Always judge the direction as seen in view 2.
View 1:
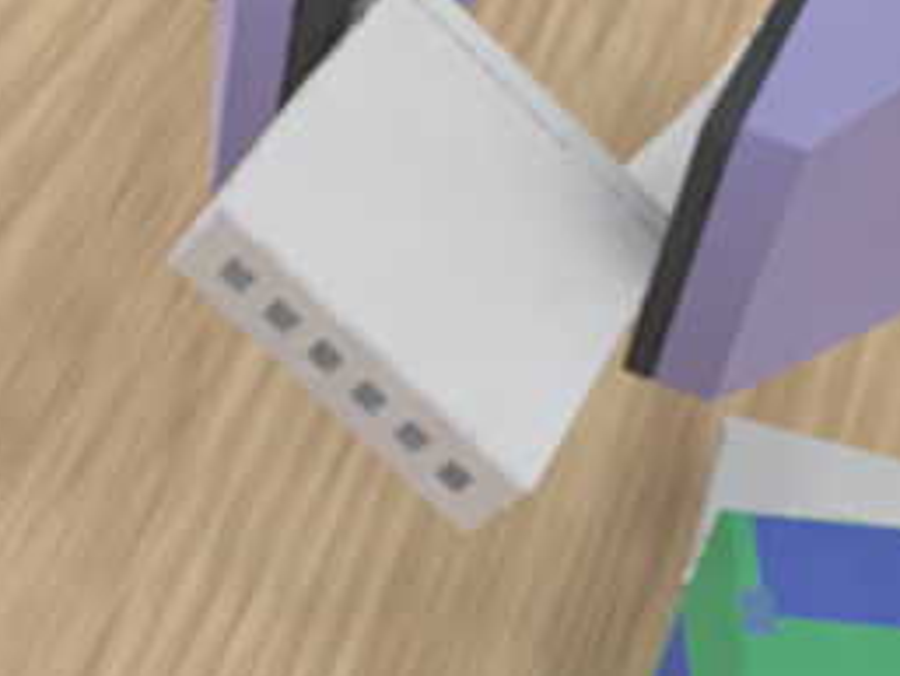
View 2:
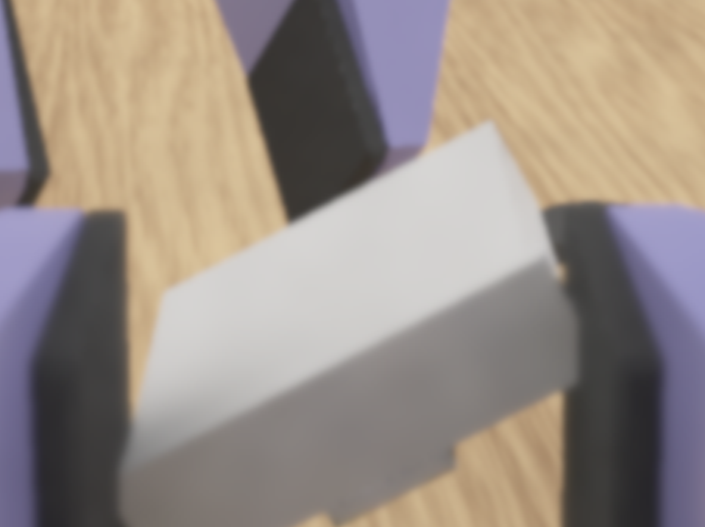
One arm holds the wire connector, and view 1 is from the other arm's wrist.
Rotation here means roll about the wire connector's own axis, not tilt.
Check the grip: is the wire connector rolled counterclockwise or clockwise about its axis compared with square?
counterclockwise
